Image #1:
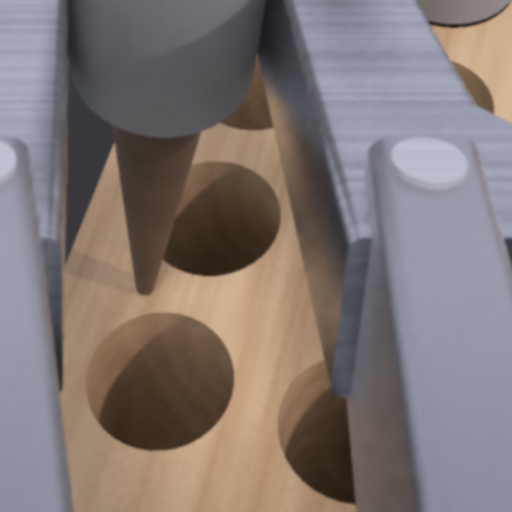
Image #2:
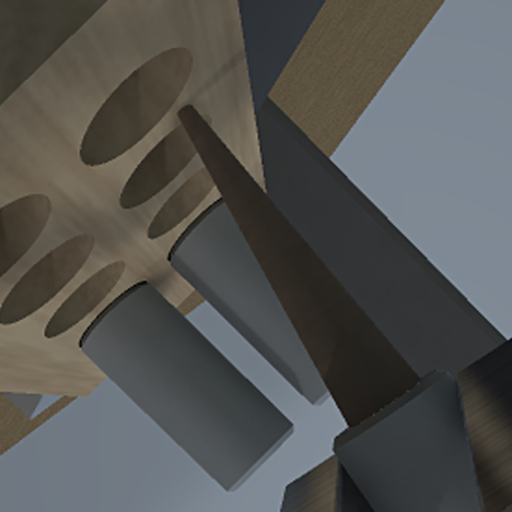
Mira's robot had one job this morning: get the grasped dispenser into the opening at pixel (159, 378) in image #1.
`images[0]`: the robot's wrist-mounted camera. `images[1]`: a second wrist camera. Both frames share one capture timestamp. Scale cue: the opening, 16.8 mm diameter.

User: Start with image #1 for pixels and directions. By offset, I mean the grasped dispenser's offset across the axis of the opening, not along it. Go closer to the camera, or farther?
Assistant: Closer.
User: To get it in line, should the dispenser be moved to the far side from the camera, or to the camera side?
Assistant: To the camera side, 12 mm.
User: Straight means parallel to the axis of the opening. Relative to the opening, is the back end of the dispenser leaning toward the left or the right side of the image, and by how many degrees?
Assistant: Toward the right side, 9 degrees
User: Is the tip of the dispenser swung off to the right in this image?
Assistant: No.
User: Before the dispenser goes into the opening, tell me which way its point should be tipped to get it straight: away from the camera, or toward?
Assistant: Toward
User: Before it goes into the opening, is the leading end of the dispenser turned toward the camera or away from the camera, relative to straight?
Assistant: away
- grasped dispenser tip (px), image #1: (144, 287)
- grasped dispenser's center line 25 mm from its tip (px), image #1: (153, 171)
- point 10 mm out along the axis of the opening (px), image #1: (146, 333)
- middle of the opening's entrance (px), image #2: (137, 108)
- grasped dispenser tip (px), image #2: (184, 109)
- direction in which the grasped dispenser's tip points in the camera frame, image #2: [-0.56, -0.82, -0.07]
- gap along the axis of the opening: 0 mm
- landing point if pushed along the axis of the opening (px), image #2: (182, 107)
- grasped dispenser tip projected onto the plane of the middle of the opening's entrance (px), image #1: (145, 289)
